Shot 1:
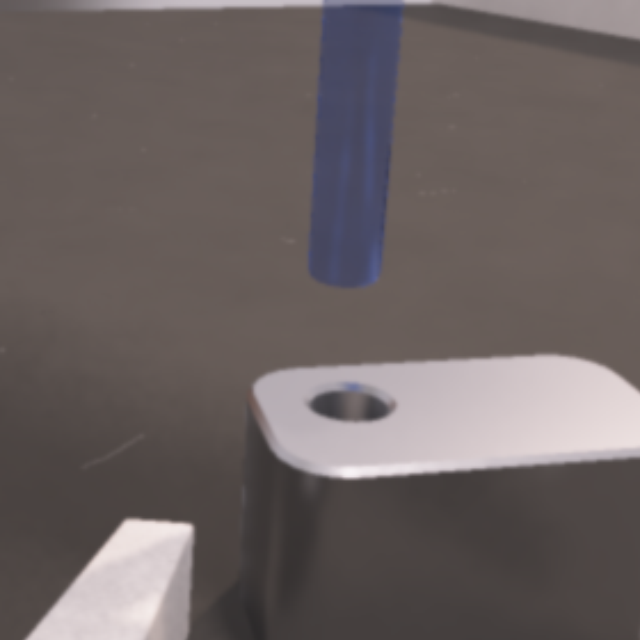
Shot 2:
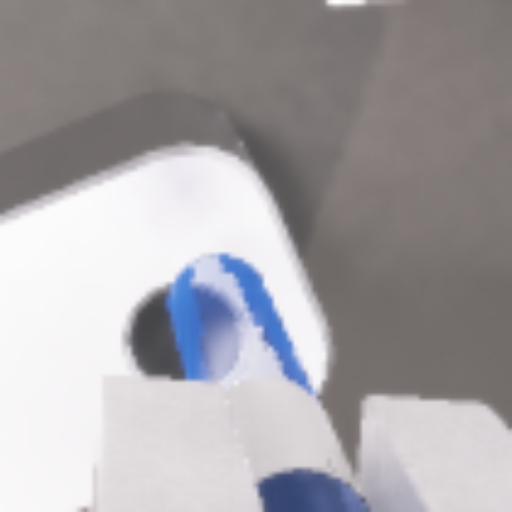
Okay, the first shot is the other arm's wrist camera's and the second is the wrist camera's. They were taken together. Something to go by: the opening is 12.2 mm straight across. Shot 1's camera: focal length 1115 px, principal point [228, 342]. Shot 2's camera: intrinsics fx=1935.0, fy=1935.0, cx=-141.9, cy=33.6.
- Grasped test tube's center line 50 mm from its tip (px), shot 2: [283, 487]
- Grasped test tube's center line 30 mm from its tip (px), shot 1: [359, 49]
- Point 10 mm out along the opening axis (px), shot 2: [193, 371]
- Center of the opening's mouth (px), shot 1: [349, 401]
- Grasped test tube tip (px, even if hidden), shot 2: [218, 299]
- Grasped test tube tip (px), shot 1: [343, 276]
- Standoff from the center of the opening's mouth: 23.9 mm
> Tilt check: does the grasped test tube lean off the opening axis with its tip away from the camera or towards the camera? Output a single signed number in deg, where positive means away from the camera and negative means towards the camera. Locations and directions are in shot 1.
0
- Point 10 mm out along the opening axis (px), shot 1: [354, 340]
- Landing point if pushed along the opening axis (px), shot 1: [331, 434]
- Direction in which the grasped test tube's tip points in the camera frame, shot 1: [-0.03, 0.92, 0.39]
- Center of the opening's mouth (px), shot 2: [186, 343]
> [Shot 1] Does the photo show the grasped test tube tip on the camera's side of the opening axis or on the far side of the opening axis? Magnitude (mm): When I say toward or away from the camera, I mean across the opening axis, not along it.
Camera's side, 11.6 mm
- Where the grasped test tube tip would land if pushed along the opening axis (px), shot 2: [198, 239]
